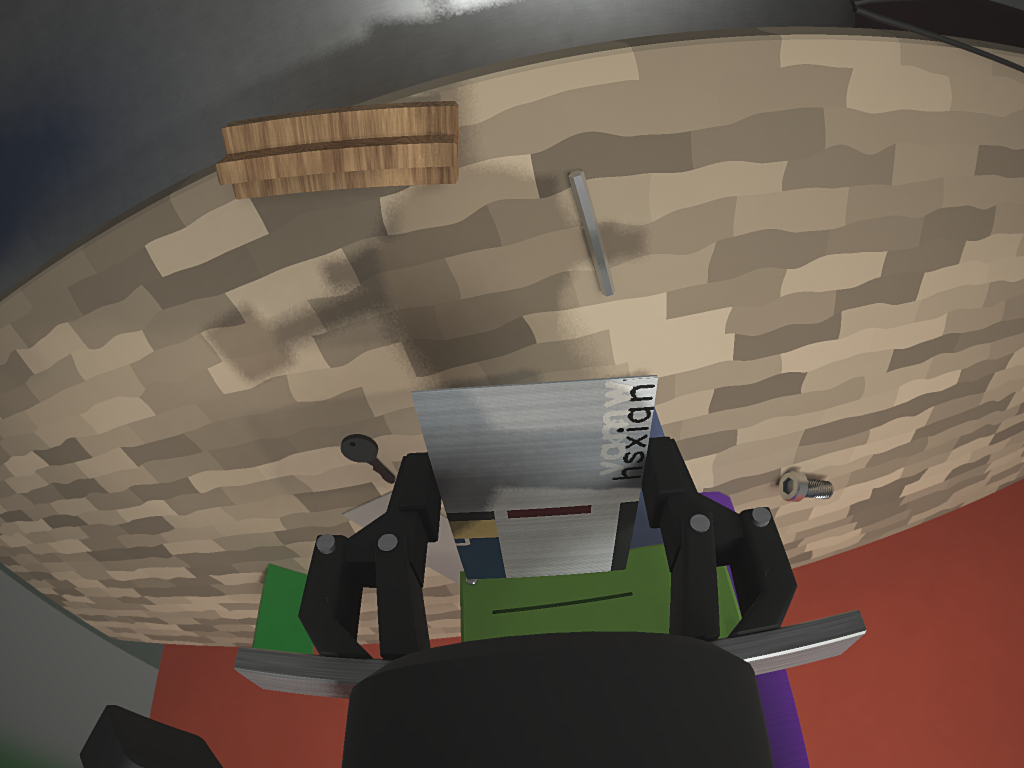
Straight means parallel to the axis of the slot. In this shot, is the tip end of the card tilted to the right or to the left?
It's tilted to the left.
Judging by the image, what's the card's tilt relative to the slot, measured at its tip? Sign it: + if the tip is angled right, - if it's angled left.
-3°
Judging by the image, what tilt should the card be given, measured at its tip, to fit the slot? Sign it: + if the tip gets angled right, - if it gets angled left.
3°
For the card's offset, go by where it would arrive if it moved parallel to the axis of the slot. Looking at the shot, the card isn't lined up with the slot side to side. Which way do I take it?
Right
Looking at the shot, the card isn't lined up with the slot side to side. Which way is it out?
Left
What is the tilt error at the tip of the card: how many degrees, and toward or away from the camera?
2° toward the camera
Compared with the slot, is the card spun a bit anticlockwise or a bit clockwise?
clockwise
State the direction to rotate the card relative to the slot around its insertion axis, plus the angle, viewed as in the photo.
counterclockwise, 3°
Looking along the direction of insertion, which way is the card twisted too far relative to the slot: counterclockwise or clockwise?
clockwise
